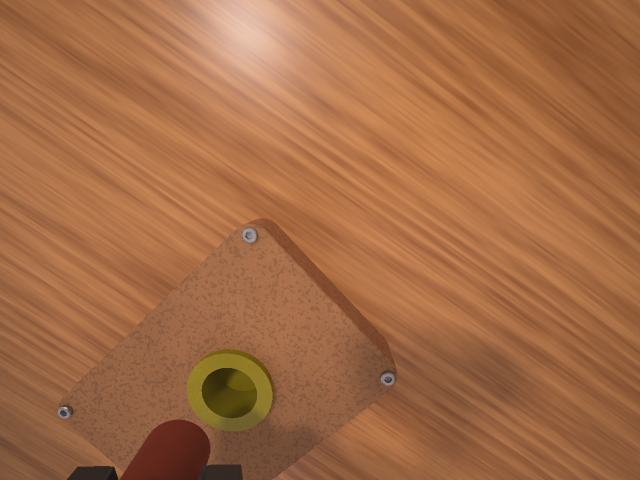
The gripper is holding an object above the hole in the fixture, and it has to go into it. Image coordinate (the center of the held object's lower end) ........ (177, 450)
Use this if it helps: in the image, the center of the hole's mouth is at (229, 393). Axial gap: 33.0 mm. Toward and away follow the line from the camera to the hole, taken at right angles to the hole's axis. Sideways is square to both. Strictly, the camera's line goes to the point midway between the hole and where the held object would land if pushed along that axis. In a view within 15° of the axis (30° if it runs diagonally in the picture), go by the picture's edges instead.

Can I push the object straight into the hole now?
Not yet. Tilt the object's back end 4° left and 9° away from the camera, pivoting on its leading end. Shift the object 6 mm right and 3 mm away from the camera. Then push it straight in.
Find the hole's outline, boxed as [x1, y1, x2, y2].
[201, 367, 256, 418]
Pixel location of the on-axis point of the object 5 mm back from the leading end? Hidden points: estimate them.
(170, 463)
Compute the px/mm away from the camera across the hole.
2.1
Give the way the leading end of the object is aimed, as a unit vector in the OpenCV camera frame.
[-0.09, -0.07, 0.99]
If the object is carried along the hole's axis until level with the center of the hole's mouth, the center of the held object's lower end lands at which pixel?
(218, 381)
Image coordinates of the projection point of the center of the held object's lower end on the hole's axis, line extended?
(192, 465)
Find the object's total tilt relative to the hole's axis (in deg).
10
